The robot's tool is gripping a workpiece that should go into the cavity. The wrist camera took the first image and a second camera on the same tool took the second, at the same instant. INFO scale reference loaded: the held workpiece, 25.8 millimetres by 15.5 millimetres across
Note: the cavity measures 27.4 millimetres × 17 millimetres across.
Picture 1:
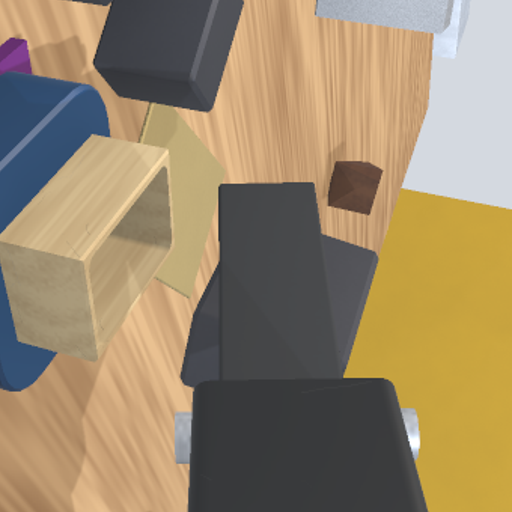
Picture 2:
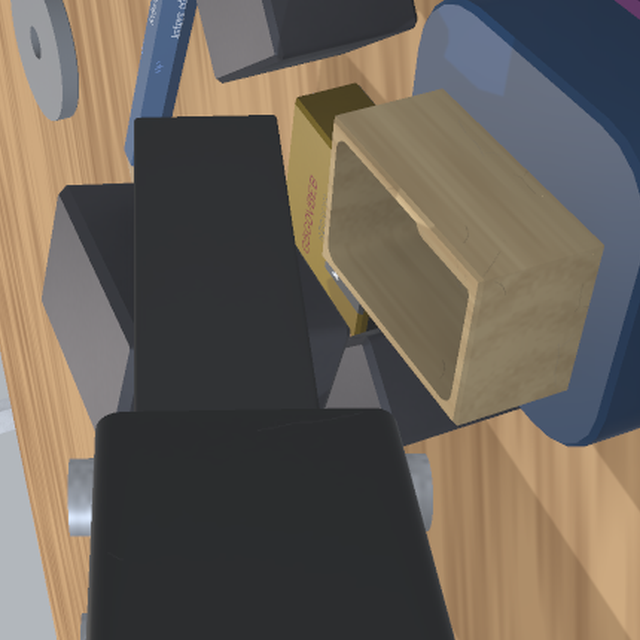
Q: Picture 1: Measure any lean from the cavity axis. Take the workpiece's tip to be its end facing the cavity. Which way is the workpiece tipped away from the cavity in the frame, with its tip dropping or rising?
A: rising
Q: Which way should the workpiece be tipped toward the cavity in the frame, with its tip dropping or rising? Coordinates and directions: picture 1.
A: dropping
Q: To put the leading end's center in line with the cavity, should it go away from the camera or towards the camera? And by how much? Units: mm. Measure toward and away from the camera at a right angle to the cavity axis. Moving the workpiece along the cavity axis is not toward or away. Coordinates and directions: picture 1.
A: away, 1 mm
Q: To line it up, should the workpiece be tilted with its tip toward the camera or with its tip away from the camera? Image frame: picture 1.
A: Tilt it 11° with its tip away from the camera.
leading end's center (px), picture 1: (212, 293)
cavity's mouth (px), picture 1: (134, 253)
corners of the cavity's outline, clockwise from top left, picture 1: (166, 161), (172, 246), (100, 350), (87, 262)
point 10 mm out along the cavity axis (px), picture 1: (193, 267)
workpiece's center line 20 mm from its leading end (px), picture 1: (338, 336)
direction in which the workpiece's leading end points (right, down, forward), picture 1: [-0.94, -0.33, 0.11]
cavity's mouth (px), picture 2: (391, 267)
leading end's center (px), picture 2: (285, 307)
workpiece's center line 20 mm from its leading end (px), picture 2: (100, 320)
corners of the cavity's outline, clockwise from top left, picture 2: (337, 134), (471, 284), (448, 408), (326, 254)
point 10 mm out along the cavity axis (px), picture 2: (307, 291)
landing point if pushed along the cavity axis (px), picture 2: (407, 272)
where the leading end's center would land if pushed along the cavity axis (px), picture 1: (127, 272)
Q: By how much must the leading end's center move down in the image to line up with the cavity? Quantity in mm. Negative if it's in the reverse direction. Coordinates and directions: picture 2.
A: -1
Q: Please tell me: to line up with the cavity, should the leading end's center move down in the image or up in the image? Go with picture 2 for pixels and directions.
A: up
